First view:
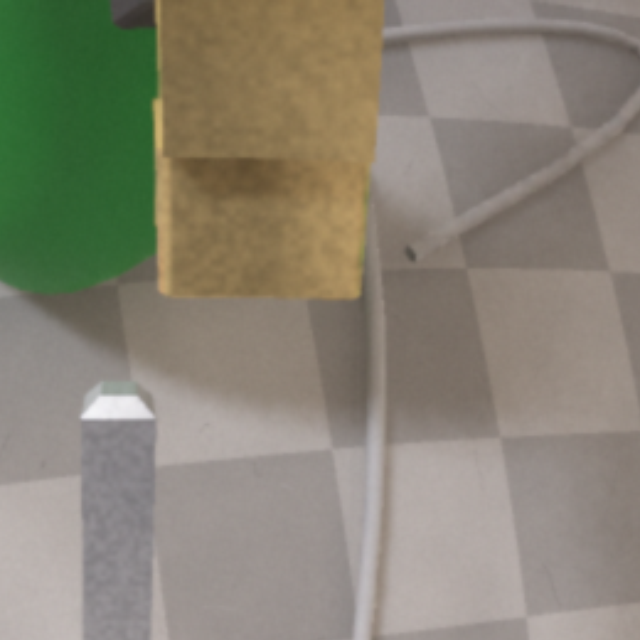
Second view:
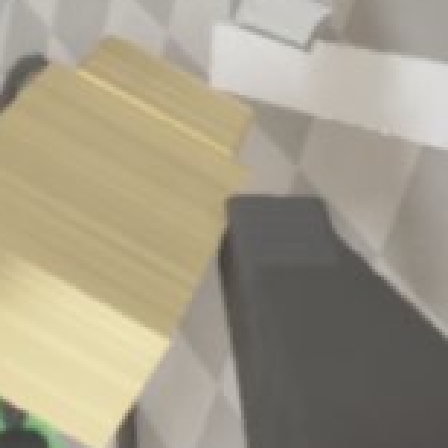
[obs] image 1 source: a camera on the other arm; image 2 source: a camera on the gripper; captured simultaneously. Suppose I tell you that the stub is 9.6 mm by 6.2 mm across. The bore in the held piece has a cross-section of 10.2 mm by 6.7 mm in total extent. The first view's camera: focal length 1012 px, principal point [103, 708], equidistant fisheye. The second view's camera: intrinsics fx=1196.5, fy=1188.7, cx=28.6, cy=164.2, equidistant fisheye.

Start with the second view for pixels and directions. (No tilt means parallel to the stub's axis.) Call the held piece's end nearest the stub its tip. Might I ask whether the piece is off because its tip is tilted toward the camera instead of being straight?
No
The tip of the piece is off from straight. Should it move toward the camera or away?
toward
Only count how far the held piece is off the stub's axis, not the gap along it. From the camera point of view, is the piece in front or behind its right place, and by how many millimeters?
Behind, 4.2 mm
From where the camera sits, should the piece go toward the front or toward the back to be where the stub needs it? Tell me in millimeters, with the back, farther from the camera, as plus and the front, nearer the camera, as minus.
-4.2 mm
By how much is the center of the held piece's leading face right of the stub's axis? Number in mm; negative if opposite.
-13.7
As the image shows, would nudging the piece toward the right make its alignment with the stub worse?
No
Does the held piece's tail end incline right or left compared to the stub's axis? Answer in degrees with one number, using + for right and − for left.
-14
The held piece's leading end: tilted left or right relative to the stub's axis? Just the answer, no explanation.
Right
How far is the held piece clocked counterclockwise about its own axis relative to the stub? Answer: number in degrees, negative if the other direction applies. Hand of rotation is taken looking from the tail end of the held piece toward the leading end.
-1
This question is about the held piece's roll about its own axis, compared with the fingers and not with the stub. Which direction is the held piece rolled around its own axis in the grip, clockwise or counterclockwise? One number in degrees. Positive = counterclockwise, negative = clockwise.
-21
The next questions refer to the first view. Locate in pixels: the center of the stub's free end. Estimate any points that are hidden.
[118, 388]
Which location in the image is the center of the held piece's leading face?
[250, 256]
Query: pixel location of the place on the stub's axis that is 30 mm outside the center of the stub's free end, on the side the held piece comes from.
[120, 43]
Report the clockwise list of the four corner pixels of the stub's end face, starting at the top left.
[101, 381], [136, 381], [137, 396], [100, 396]
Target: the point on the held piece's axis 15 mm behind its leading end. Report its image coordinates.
[254, 59]
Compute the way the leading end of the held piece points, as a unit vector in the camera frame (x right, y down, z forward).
[0.04, 0.70, 0.72]
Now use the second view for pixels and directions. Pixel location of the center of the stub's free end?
[283, 23]
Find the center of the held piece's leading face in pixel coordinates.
[156, 123]
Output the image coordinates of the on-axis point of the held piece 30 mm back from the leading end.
[53, 271]
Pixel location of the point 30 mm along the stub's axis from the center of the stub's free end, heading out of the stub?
[304, 185]
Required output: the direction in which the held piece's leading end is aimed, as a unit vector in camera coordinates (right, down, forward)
[0.36, -0.43, 0.83]
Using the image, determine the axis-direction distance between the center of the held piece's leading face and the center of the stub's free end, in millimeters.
12.6 mm
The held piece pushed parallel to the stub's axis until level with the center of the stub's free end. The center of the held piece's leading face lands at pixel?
[159, 61]
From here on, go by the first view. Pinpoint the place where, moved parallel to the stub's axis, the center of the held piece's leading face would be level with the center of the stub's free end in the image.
[244, 418]
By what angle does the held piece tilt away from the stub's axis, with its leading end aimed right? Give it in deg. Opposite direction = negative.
1
